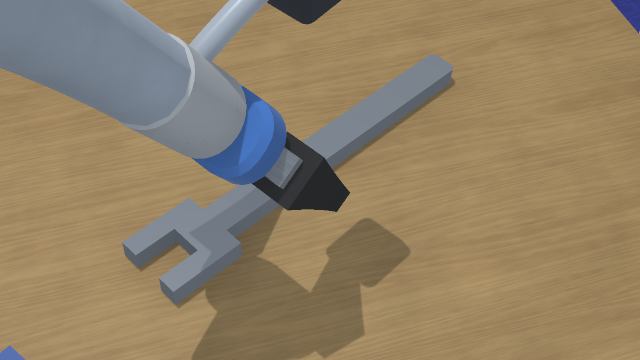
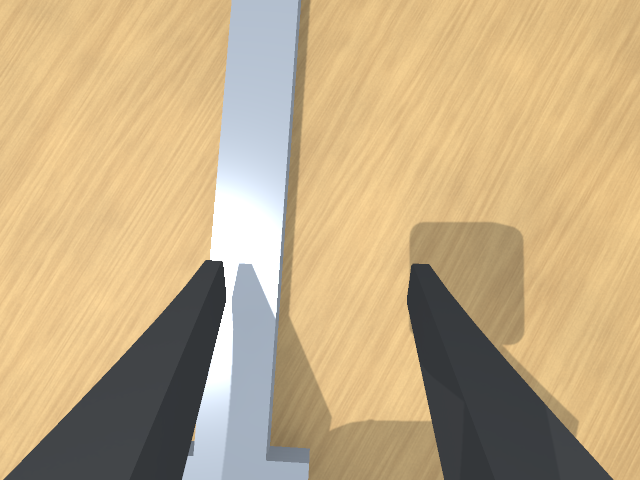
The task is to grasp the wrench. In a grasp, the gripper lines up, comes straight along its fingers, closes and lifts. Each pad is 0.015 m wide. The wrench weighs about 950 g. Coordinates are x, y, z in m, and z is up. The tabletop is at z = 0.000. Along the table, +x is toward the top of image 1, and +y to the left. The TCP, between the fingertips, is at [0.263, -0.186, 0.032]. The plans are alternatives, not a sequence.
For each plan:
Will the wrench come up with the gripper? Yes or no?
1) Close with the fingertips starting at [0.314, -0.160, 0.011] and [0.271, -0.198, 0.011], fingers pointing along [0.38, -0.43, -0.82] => Yes
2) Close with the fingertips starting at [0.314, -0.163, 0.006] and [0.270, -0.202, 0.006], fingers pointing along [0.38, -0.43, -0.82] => Yes
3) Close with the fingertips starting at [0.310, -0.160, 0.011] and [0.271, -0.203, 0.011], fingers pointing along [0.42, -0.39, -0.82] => Yes
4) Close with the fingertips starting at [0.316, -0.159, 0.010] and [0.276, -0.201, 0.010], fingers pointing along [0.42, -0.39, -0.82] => Yes
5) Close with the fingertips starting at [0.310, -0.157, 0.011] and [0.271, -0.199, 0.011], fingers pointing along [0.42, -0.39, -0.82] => Yes
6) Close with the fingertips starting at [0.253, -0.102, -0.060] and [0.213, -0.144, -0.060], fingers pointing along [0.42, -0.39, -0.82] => No
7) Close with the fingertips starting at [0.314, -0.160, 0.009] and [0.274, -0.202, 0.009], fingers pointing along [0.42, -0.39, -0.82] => Yes
